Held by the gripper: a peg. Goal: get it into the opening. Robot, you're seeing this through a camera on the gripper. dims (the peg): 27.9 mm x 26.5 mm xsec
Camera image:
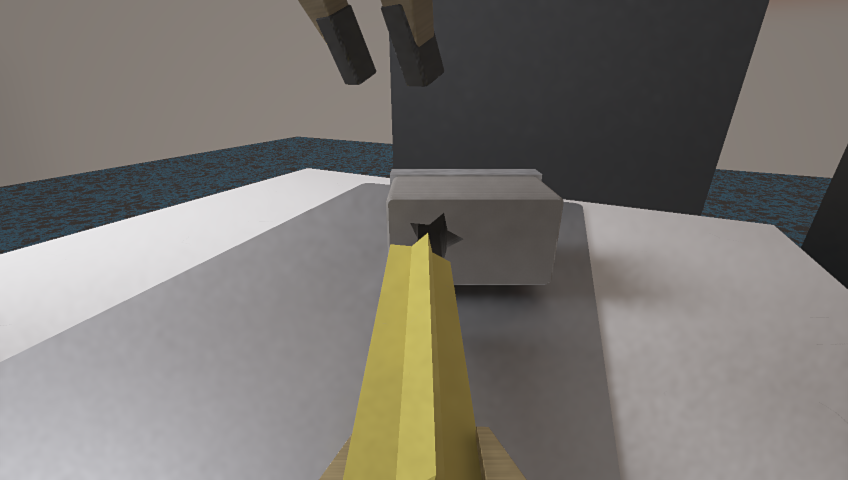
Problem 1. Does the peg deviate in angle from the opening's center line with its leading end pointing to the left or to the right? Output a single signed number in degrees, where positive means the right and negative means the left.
0
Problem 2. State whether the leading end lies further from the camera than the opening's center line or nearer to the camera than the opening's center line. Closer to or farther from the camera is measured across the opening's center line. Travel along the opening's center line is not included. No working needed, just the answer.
nearer
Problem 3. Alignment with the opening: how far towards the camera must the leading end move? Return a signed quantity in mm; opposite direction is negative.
-2
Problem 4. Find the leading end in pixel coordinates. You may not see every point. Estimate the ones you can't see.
(417, 260)
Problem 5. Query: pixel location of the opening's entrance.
(434, 239)
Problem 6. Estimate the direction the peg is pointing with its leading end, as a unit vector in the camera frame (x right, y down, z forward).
[0.00, -0.39, 0.92]
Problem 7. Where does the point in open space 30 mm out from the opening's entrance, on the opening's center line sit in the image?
(436, 265)
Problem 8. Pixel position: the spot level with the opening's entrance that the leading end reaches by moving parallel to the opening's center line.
(418, 235)
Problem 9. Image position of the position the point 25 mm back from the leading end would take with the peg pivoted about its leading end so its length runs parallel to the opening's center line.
(416, 290)
